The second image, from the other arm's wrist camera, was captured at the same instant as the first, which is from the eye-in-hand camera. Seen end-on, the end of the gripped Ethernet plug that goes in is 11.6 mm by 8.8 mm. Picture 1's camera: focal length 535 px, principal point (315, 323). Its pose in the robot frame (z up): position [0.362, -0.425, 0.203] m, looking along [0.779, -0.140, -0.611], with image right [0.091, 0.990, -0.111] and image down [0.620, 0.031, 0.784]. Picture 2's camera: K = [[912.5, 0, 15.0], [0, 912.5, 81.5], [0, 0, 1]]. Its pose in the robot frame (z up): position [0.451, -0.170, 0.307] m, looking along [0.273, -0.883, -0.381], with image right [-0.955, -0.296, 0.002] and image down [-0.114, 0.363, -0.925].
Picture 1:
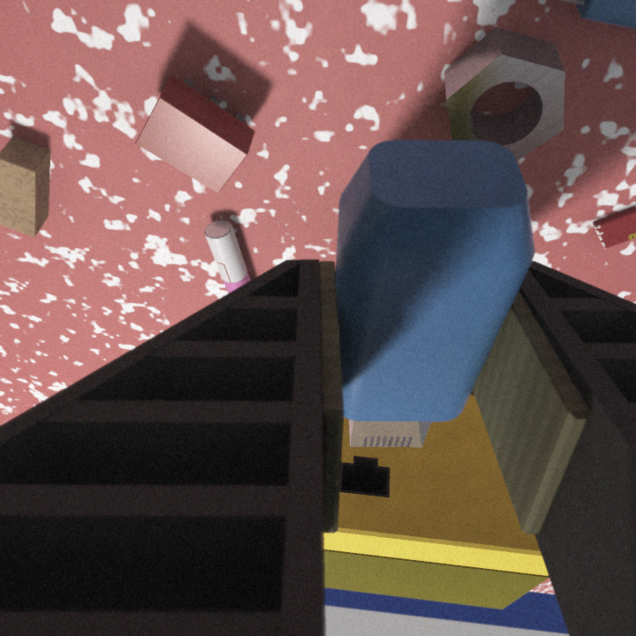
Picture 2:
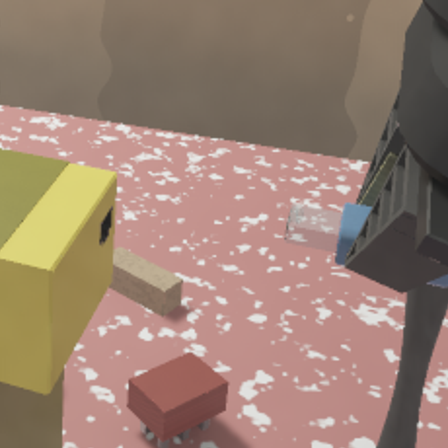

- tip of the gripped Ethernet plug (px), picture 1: (384, 429)
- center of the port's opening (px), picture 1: (364, 479)
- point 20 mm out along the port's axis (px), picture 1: (371, 447)
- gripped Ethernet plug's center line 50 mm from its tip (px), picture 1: (443, 180)
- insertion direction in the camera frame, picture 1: [-0.01, 0.61, 0.79]
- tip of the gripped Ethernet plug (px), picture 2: (288, 222)
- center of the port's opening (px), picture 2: (106, 225)
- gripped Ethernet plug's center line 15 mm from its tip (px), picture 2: (339, 232)
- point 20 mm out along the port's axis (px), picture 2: (164, 237)
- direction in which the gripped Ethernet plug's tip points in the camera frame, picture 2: [-0.92, -0.15, 0.36]
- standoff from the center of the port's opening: 5.75 cm
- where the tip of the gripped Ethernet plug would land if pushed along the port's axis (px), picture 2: (108, 186)
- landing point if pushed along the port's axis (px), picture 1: (359, 534)

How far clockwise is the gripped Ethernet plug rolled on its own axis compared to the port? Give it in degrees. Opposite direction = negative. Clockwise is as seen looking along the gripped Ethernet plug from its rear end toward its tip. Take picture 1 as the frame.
-6

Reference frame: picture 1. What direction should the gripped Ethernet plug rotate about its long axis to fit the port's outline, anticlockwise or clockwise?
clockwise

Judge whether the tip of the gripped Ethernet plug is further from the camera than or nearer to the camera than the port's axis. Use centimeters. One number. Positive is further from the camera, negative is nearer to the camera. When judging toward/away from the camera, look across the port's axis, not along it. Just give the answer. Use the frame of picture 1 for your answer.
-1.42
